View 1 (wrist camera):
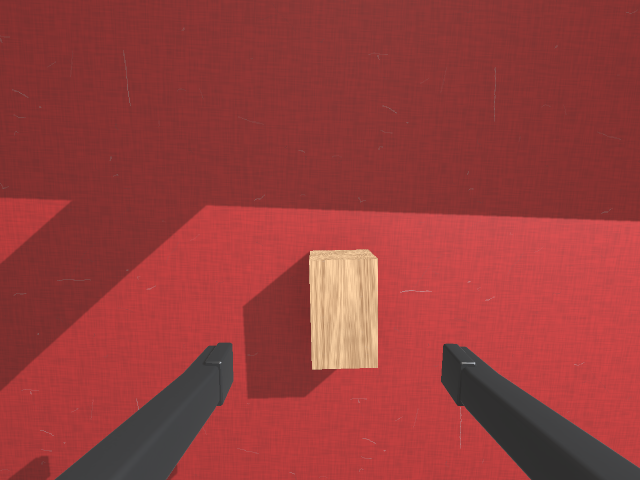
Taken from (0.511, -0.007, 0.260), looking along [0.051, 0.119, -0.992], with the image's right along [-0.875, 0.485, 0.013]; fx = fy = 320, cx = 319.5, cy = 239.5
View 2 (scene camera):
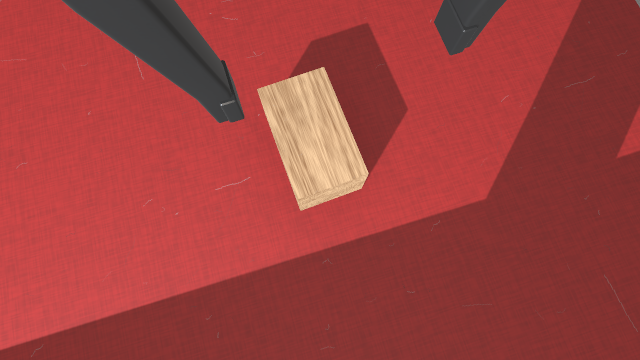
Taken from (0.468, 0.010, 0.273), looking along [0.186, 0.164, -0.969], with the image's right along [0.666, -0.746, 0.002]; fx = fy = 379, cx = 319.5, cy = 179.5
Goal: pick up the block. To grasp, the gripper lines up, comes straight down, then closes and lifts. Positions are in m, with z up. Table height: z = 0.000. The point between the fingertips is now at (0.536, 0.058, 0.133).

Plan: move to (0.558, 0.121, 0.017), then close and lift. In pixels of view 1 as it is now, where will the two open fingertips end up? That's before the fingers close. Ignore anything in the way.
(287, 366) and (396, 366)

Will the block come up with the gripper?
No.

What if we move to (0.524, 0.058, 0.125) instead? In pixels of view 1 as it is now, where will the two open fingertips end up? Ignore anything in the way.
(261, 339) and (458, 340)

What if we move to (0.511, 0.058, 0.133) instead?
(285, 334) and (495, 335)

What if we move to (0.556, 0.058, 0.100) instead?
(216, 348) and (384, 348)

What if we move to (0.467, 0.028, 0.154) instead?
(348, 224) and (610, 227)

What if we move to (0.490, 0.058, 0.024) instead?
(323, 259) and (440, 260)

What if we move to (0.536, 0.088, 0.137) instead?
(268, 425) and (476, 426)

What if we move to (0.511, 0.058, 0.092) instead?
(292, 302) and (453, 303)

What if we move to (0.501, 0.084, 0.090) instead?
(331, 332) and (488, 333)
